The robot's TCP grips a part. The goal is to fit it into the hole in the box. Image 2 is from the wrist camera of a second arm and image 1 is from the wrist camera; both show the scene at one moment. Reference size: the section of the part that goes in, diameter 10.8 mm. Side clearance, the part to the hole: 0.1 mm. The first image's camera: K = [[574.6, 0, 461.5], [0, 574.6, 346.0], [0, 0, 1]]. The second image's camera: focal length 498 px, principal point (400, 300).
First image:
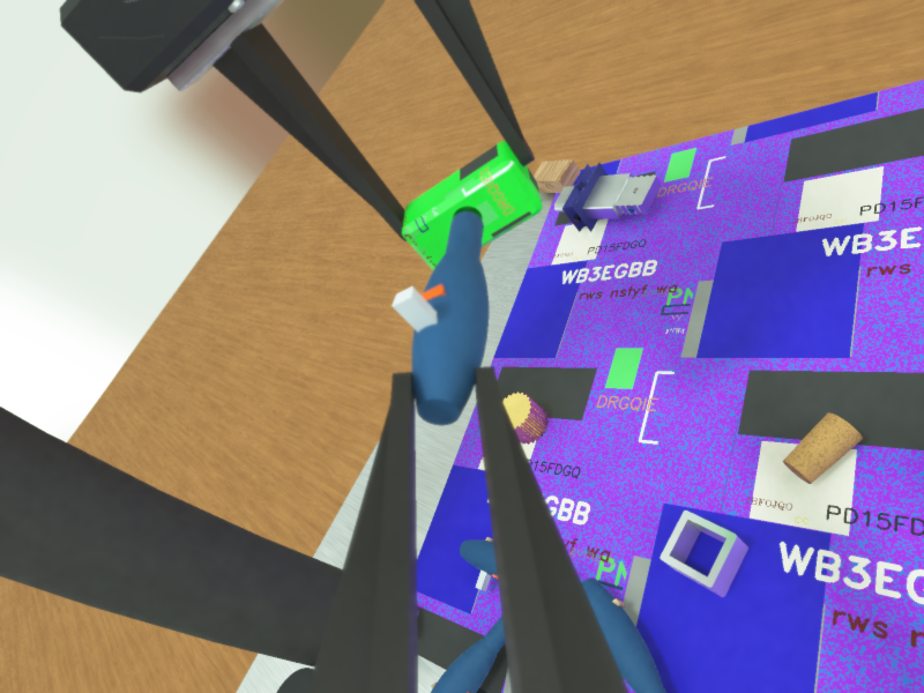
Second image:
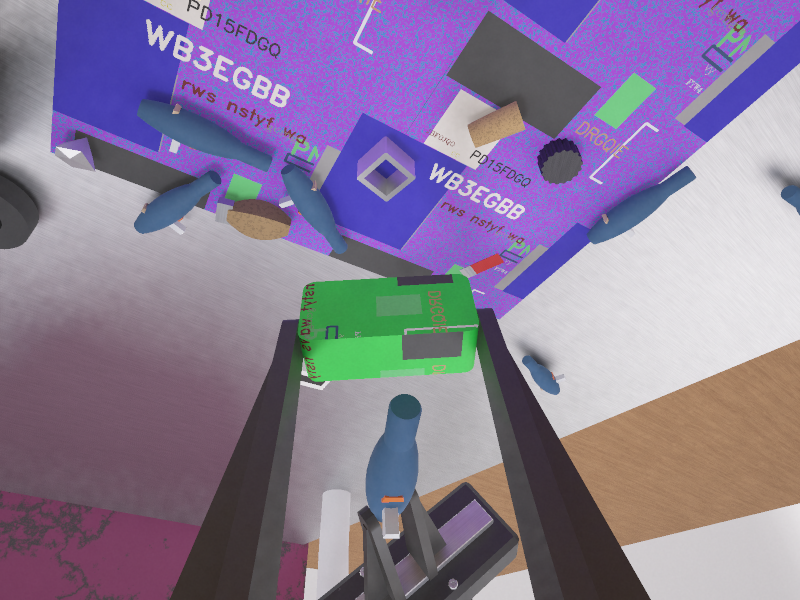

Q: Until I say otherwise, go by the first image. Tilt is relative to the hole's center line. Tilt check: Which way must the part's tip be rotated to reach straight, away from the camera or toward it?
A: The tip must be rotated 5° away from the camera.
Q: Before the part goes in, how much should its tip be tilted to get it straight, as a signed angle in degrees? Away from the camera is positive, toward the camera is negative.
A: +5°
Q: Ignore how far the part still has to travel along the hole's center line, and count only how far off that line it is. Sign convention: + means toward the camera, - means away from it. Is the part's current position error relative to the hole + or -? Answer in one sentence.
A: The error is +.
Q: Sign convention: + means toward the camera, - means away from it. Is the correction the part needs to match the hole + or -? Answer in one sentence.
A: The correction is -.
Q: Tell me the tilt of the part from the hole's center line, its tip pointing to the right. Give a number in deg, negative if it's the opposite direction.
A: 6
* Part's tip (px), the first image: (467, 224)
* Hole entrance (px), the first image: (467, 220)
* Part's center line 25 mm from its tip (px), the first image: (460, 271)
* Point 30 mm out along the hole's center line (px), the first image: (468, 266)
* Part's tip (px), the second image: (405, 406)
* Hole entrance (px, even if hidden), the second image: (389, 356)
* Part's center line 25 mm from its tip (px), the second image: (397, 446)
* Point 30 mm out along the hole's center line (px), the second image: (392, 412)
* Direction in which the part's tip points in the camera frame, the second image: [0.11, -0.72, -0.68]
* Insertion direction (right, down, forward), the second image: [-0.02, -0.73, -0.68]
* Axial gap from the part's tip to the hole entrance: 17 mm
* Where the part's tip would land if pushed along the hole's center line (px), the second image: (404, 372)
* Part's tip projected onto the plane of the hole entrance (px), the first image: (466, 199)
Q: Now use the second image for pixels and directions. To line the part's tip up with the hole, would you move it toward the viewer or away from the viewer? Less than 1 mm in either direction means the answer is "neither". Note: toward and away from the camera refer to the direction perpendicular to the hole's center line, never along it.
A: Away
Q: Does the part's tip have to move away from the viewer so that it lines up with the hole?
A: Yes
